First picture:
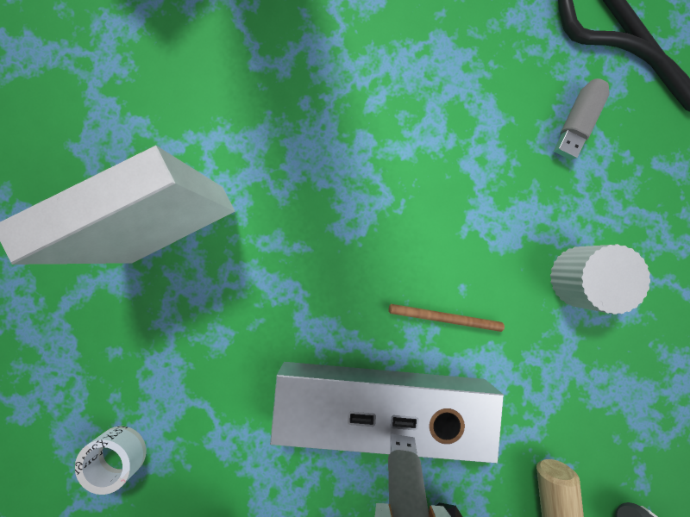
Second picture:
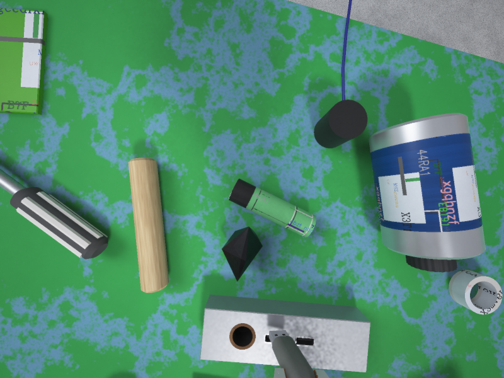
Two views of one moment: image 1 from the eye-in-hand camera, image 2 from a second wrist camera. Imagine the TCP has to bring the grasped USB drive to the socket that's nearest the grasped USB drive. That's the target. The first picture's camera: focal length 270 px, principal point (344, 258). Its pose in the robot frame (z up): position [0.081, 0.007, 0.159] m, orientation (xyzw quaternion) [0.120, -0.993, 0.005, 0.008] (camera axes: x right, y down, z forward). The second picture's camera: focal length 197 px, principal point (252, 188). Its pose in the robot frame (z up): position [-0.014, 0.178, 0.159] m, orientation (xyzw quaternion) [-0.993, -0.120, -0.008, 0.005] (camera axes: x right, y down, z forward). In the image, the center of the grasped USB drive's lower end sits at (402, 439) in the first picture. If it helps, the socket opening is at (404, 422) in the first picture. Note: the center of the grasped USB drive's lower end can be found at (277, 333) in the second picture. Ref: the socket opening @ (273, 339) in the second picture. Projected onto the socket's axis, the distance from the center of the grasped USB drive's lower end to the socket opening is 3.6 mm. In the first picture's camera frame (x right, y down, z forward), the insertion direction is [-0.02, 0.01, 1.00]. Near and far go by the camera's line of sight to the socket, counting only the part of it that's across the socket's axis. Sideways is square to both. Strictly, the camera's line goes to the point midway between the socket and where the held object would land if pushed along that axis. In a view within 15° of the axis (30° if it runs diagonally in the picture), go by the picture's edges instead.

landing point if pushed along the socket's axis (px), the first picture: (400, 434)
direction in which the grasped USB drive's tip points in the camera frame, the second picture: [-0.17, 0.16, 0.97]
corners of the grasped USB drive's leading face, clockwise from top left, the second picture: (269, 330), (285, 329), (285, 337), (268, 337)
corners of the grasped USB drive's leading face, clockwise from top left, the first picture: (390, 433), (414, 436), (414, 444), (389, 441)

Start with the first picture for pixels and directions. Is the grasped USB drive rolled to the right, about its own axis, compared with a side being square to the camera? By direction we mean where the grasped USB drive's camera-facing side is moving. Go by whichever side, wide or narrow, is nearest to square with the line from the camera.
yes
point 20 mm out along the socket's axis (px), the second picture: (278, 363)
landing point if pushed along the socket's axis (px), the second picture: (276, 330)

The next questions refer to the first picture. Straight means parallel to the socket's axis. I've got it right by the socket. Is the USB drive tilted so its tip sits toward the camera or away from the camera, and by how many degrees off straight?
Tip toward the camera, 5°

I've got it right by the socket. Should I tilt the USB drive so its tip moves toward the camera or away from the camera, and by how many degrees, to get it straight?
Tip away from the camera, 5°

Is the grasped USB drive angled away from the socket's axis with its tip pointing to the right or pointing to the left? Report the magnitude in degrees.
right, 11°
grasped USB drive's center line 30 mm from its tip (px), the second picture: (293, 364)

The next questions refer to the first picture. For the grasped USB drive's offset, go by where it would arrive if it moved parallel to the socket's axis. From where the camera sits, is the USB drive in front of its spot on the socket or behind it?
behind

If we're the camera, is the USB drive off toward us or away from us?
away from us
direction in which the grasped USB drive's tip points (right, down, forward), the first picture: [0.14, -0.14, 0.98]
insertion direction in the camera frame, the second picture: [-0.02, 0.01, 1.00]
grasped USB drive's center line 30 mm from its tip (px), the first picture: (407, 499)
